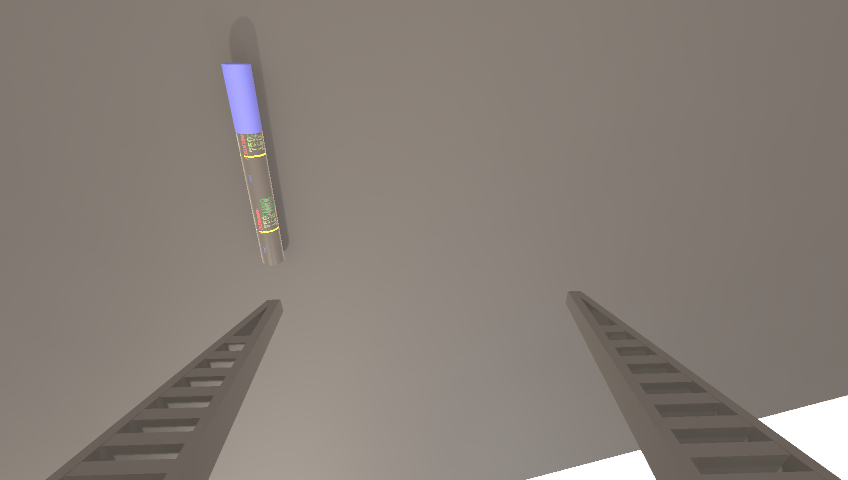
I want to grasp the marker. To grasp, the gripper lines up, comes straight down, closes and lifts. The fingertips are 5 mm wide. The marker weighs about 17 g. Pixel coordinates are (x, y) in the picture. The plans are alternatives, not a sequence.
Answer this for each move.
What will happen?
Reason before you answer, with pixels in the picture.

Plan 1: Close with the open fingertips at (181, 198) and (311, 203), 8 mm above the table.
Way in: clear.
The fingers overlap it by 8 mm from their tips.
Width at the pads: 16 mm
Once gripped, the pads press on it about 10° from head-on.
Weight: about 17 g
Center of mass: (257, 174), 20 mm horizontally from the middle of where it's gripped
The pads can hold that.
Answer: It's held firmly, and lifts cleanly.

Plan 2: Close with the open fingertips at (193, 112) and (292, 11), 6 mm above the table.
Way in: clear.
The fingers overlap it by 10 mm from their tips.
They meet a corner or a slope.
That's too steep for friction to hold.
Answer: It slips out as the fingers close.

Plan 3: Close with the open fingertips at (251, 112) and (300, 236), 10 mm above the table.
Way in: a finger hits the marker at (240, 108).
Answer: A finger hits the marker on the way in.
